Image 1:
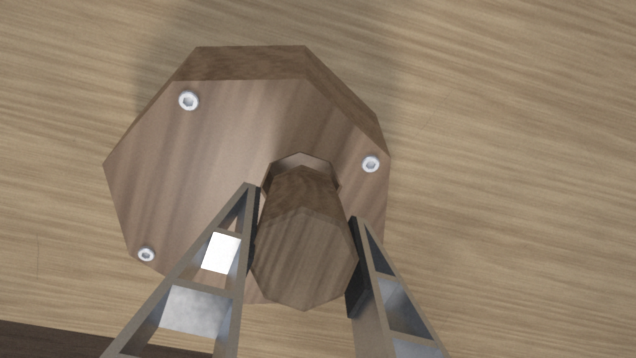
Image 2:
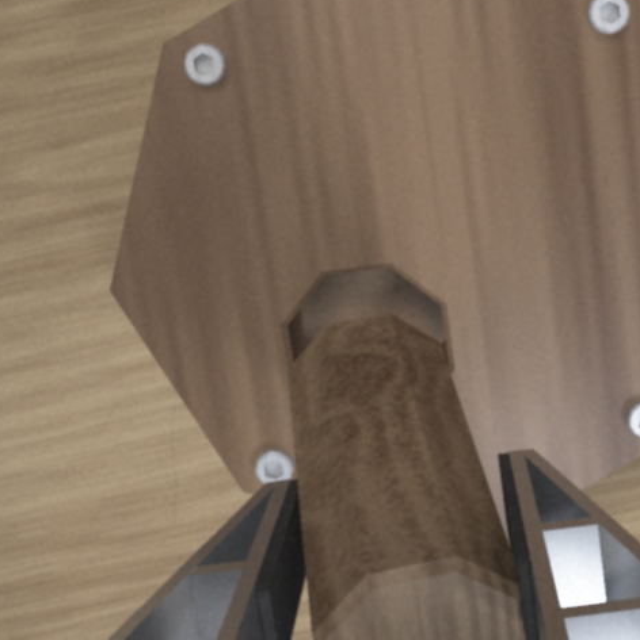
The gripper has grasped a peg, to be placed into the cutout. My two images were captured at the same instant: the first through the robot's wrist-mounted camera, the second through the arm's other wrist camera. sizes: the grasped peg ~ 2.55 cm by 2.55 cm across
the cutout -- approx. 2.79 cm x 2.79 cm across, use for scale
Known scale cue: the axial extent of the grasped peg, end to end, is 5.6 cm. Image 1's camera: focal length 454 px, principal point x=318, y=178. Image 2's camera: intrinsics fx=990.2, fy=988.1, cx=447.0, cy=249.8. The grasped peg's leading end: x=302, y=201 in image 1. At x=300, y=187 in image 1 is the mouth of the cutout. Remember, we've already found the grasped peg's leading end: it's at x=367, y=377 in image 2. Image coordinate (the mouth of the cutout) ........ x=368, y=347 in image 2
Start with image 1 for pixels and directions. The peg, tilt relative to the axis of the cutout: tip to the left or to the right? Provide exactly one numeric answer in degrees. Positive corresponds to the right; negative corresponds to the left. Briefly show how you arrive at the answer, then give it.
Tip at x=302, y=201
50 mm back along its center line: x=302, y=253
If it were straight, that would be at x=303, y=307
The difference has a component of 0.3 px to the left
At about 3.81 px/mm, that's 0.3 / 3.81 = 0.1 mm
Its rear end leans asin(0.1 / 50) = 0° that way
=> 0
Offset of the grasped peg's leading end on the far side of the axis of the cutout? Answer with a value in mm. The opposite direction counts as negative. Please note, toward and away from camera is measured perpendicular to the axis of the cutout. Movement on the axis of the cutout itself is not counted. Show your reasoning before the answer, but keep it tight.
Image 1: tip at x=302, y=201, cutout at x=300, y=187
Image 2: tip at x=367, y=377, cutout at x=368, y=347
Let g be the gap along the axis, d the offset away from image 1's camera, and s the offset to the right in image 1
s ≈ 0.6 mm
In image 1 it looks 4.8 mm out along the axis: 0.55 g + 0.84 d = 4.8
In image 2 it looks 5.1 mm out along the axis: 0.29 g - 0.75 d + 0.59 s = 5.1
Solving: g = 11.6 mm, d = -1.9 mm
=> -1.9
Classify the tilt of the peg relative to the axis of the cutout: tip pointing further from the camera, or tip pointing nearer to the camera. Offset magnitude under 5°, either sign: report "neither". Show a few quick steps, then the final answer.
If it were straight, the peg would be seen about 35° from end-on
It's seen about 15° from end-on
Its rear end leans 35 - 15 = 20° nearer to the camera, so its tip points further from the camera
=> further
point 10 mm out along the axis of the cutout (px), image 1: x=300, y=202
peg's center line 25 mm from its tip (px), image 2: x=388, y=476
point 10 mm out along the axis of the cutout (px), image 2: x=365, y=364
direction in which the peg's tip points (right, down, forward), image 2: [-0.19, -0.47, 0.86]
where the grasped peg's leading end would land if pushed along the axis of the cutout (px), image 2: x=370, y=357
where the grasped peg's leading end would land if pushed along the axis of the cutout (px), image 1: x=302, y=184
